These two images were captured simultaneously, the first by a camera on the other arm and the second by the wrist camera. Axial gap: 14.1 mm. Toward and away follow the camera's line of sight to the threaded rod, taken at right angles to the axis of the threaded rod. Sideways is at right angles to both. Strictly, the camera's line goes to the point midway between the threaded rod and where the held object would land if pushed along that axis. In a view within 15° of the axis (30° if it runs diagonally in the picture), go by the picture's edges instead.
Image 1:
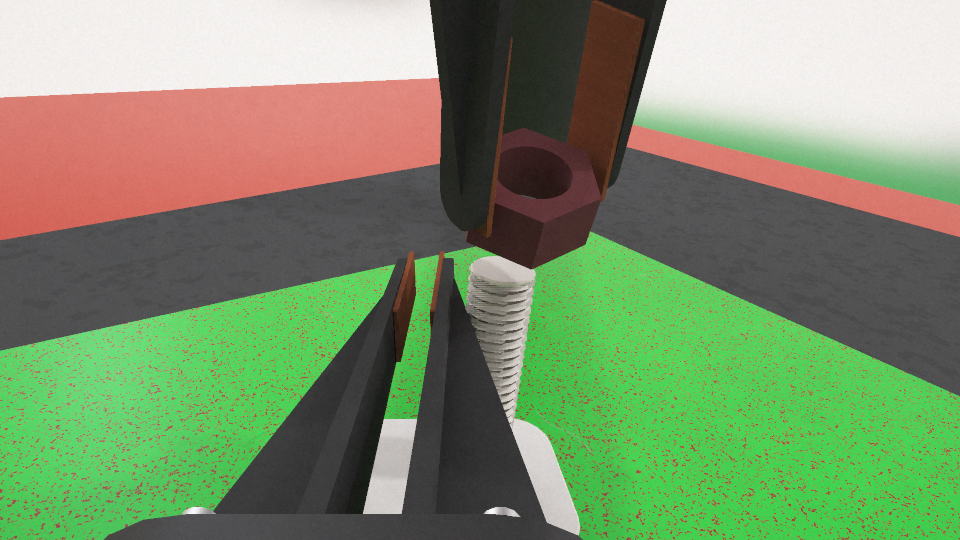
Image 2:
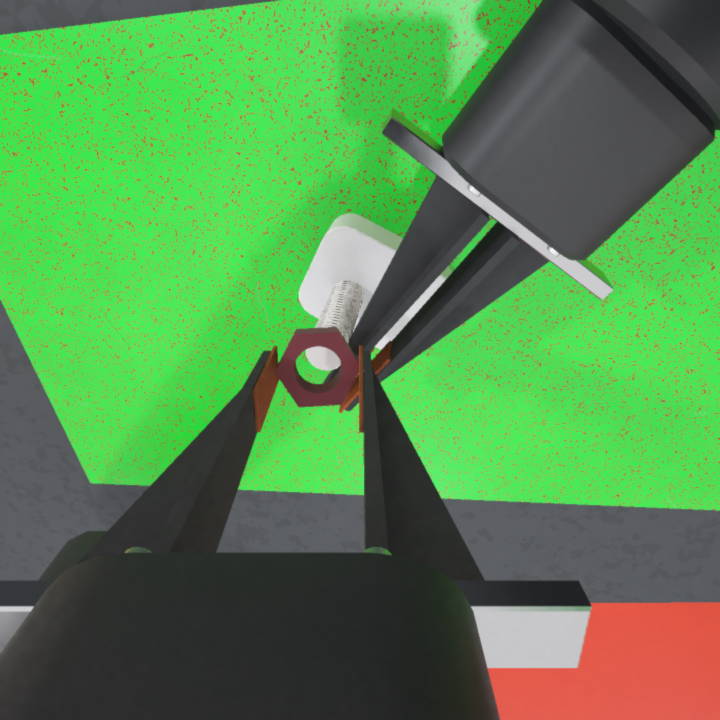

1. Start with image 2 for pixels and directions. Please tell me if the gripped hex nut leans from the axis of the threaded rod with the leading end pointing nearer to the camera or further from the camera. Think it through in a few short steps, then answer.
Leading end at (318,362)
10 mm back along its center line: (318,368)
If it were straight, that would be at (312,377)
The difference has a component of 9.3 px nearer to the camera
At about 2.33 px/mm, that's 9.3 / 2.33 = 4.0 mm
Its tail end leans asin(4.0 / 10) = 24° that way, so its leading end points further from the camera
So: further
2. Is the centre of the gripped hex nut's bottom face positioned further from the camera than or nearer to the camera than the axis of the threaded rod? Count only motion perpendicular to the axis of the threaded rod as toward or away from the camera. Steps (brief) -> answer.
Image 2: leading end at (318,362), threaded rod at (324,354)
Image 1: leading end at (521,219), threaded rod at (503,268)
Let g be the gap along the axis, d the offset away from image 2's camera, and s the offset to the right in image 2
s ≈ -1.1 mm
In image 2 it looks 3.4 mm out along the axis: 0.55 g + 0.84 d = 3.4
In image 1 it looks 11.1 mm out along the axis: 0.92 g + 0.38 d - 0.13 s = 11.1
Solving: g = 14.0 mm, d = -5.1 mm
So: nearer
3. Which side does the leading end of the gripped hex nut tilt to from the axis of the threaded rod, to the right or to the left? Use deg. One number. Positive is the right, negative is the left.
-4
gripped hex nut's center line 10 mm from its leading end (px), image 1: (530,185)
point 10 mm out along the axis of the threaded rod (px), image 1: (508,228)
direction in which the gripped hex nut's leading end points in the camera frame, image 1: [-0.12, 0.66, 0.74]
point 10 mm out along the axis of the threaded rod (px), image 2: (319,368)
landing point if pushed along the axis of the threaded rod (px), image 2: (326,343)
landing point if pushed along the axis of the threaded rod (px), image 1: (514,278)
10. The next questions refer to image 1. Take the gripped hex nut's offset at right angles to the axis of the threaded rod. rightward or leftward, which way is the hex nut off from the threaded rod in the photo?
rightward
